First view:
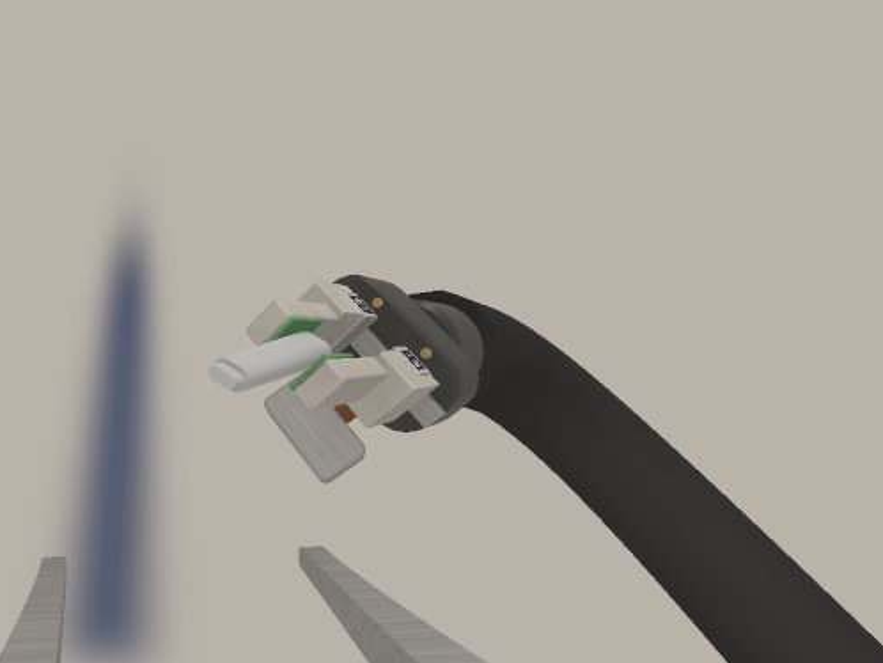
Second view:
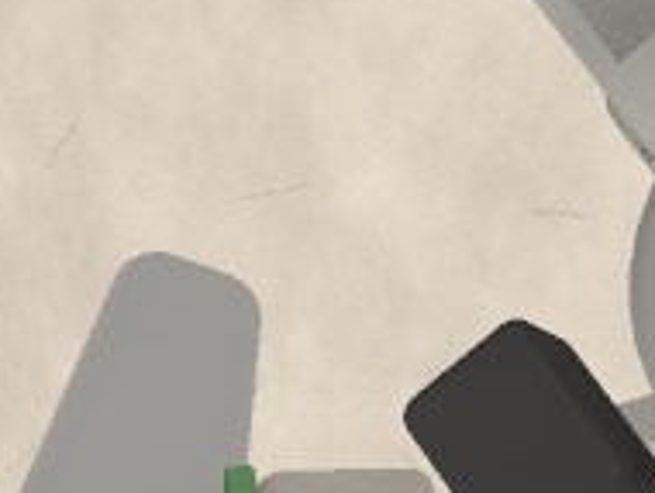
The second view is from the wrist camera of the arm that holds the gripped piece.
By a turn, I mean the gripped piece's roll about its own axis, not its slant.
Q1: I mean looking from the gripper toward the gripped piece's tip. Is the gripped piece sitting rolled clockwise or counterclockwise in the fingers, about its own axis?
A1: Clockwise
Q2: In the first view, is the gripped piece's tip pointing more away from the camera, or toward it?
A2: Toward
